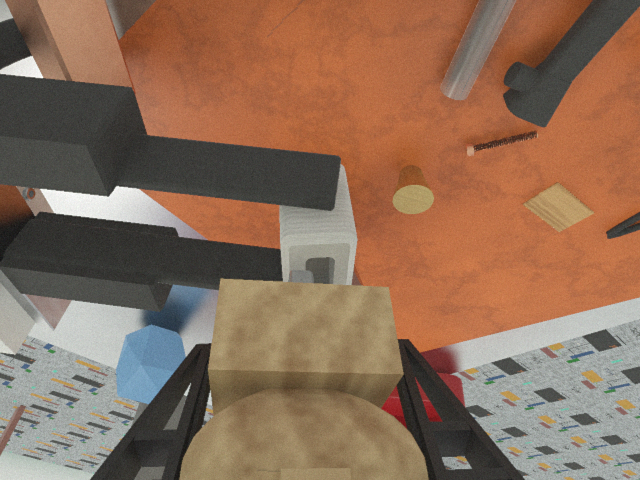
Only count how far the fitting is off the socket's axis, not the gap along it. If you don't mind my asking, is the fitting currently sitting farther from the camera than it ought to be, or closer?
closer
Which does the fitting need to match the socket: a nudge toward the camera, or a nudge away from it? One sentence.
It needs a nudge away from the camera.
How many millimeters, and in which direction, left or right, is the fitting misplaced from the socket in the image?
6.0 mm, left
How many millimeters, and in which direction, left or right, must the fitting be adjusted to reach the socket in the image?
6.0 mm, right
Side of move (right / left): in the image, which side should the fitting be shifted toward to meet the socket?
Right
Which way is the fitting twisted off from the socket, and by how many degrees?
Clockwise, 7°
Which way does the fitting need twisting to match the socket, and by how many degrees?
Counterclockwise, 7°
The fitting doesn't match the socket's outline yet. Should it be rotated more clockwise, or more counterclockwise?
It should be rotated more counterclockwise.
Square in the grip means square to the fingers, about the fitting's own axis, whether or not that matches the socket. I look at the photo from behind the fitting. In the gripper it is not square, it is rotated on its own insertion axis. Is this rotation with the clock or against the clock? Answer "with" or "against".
with
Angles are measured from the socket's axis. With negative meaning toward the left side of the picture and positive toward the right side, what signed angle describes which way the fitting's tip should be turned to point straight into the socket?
-2°
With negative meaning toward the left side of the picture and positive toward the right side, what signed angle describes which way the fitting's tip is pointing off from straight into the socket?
+2°
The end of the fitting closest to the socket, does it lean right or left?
It leans right.
